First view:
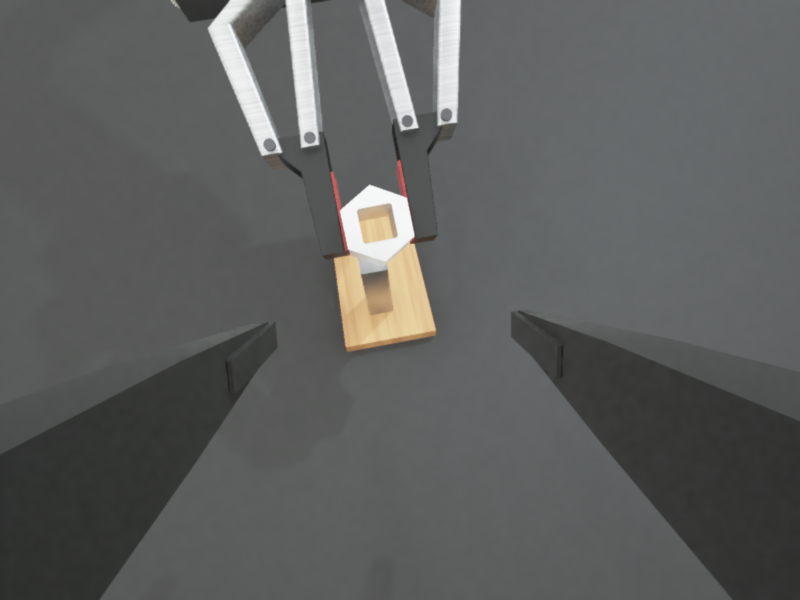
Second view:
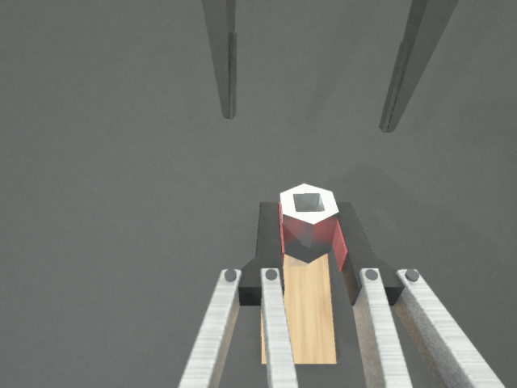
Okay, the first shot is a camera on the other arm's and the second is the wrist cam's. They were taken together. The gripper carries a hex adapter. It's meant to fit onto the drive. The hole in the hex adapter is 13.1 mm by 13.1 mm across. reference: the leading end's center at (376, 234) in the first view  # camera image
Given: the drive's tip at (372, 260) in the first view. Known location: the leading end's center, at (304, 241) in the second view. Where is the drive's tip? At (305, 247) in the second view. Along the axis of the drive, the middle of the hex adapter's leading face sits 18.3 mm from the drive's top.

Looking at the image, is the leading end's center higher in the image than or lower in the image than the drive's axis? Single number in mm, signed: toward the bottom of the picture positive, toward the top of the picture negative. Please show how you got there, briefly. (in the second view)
Leading end at (304, 241), drive at (305, 247)
Gap along the axis ≈ 18.3 mm
Pushed straight on, it lands at (299, 247)
Its miss has a component of 0.1 px toward the bottom of the picture
Scale that way ≈ 1.75 px/mm
Offset = 0.1 / 1.75 = 0.1 mm
Final answer: 0.1
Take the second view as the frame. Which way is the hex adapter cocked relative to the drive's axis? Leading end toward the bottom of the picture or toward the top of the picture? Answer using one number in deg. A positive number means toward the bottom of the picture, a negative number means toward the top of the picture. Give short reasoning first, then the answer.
Leading end at (304, 241)
20 mm back along its center line: (307, 212)
If it were straight, that would be at (310, 233)
The difference has a component of 21.8 px toward the top of the picture
At about 2.12 px/mm, that's 21.8 / 2.12 = 10.3 mm
Its rear end leans asin(10.3 / 20) = 31° that way, so its leading end points toward the bottom of the picture
Final answer: 31
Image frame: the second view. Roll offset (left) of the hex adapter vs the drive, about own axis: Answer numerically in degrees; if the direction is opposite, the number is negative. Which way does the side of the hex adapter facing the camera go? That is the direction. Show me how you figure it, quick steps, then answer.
Across its leading end, its midline runs from (280, 242) to (327, 240)
Matched to the drive, that would run from (280, 241) to (327, 241)
So it's rolled about 2° right
Final answer: -2
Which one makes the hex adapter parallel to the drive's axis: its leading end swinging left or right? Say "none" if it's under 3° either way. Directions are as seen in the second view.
none
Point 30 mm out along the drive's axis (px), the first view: (364, 217)
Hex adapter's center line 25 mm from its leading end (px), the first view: (377, 224)
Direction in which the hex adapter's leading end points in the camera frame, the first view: [-0.07, 0.00, 1.00]
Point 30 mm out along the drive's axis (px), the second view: (315, 236)
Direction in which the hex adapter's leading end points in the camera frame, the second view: [0.02, 0.78, 0.63]
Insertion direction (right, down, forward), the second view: [0.01, 0.35, 0.94]
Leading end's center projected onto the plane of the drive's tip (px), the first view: (380, 259)
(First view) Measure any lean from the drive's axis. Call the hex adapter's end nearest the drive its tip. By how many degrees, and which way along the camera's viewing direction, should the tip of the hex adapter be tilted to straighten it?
31° toward the camera
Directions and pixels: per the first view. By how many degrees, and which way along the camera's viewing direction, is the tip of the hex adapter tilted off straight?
31° away from the camera
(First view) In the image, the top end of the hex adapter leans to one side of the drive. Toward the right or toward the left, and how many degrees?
Toward the right, 2°
